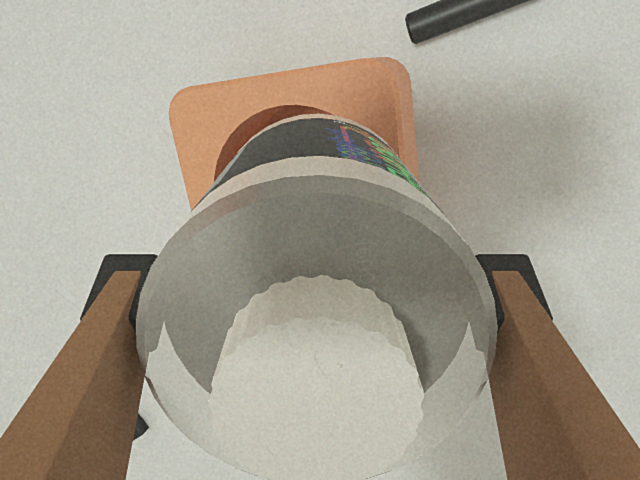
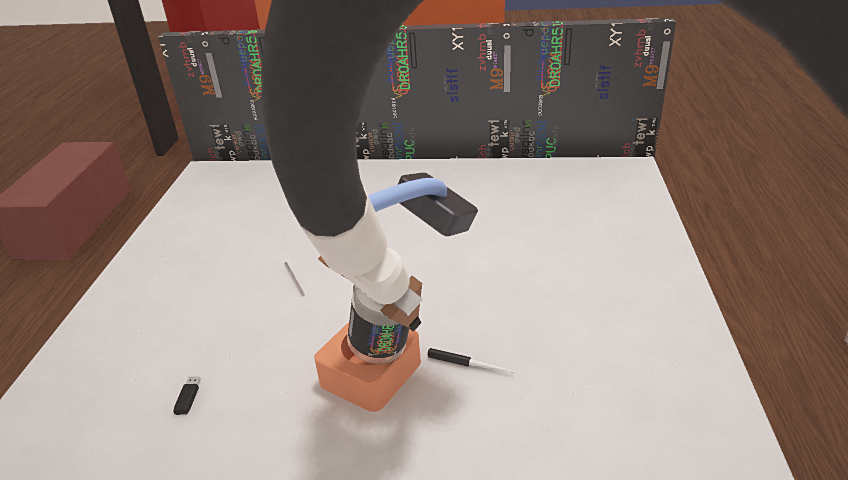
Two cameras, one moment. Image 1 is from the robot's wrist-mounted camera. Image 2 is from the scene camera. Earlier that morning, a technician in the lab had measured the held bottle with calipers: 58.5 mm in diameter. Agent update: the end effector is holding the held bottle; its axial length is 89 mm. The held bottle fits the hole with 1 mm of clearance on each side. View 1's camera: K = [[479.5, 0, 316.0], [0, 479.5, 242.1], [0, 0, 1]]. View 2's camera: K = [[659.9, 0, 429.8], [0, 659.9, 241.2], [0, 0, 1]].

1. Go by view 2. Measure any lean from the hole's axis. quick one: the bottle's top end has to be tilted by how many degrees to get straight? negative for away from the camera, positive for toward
-12°
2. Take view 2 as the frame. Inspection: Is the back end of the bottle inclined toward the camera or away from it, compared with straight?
The back end is inclined 12° toward the camera.
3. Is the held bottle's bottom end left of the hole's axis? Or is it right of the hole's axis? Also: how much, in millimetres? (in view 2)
right, 6.2 mm
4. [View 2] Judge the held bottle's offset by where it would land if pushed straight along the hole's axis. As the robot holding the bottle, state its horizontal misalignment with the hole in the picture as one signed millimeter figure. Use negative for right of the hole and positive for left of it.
-6.2 mm
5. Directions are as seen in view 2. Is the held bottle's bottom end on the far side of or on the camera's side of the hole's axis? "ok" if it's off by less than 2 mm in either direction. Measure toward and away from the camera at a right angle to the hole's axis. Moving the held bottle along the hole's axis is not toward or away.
camera's side
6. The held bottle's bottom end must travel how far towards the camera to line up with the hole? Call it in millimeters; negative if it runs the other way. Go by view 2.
-7.5
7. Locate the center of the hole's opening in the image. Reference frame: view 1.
[296, 198]
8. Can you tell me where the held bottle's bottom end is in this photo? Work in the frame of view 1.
[316, 210]
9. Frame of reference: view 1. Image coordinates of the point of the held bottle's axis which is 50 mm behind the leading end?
[316, 282]
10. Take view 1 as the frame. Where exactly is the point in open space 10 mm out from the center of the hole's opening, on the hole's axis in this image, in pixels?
[286, 207]
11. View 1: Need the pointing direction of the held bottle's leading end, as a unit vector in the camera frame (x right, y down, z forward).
[0.00, -0.37, 0.93]
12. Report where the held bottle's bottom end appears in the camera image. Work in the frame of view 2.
[376, 340]
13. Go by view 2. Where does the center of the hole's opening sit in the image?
[370, 343]
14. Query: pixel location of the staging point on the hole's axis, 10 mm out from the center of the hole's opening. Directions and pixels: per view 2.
[369, 336]
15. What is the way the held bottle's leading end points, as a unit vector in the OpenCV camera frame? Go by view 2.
[-0.16, 0.70, 0.69]
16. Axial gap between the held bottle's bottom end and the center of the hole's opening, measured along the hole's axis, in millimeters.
10.3 mm
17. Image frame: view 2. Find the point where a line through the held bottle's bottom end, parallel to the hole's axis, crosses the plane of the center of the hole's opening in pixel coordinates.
[377, 347]
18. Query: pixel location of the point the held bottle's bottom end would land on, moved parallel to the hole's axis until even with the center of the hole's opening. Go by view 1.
[325, 201]
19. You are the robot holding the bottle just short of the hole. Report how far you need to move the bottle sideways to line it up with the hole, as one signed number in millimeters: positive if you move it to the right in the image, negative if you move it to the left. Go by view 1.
-9.8 mm
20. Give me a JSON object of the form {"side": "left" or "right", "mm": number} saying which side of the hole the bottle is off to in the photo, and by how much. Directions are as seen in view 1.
{"side": "right", "mm": 9.8}
